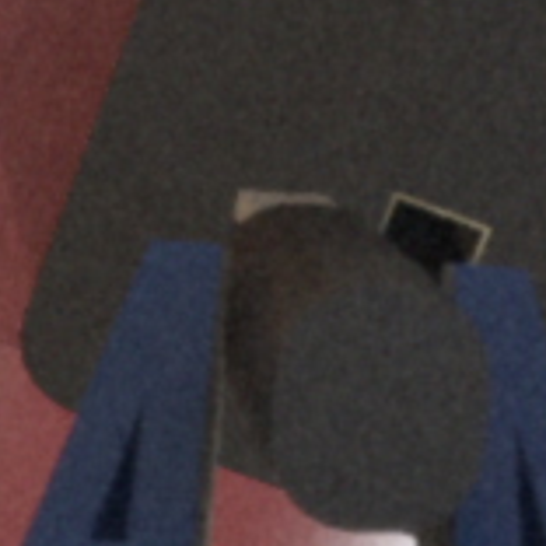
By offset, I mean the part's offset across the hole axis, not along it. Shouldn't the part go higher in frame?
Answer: No
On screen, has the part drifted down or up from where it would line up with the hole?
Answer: Up
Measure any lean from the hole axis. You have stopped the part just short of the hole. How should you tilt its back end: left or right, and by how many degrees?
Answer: Left, 6°
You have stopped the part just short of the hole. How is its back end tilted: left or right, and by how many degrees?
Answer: Right, 6°
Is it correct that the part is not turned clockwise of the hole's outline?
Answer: Yes
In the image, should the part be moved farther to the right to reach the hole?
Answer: Yes
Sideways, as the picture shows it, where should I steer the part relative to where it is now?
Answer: Further right
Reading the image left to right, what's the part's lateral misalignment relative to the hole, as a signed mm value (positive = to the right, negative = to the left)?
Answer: -11 mm
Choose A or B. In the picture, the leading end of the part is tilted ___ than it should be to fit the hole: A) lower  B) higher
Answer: A
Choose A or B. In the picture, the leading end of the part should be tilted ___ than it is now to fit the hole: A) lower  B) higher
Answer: B
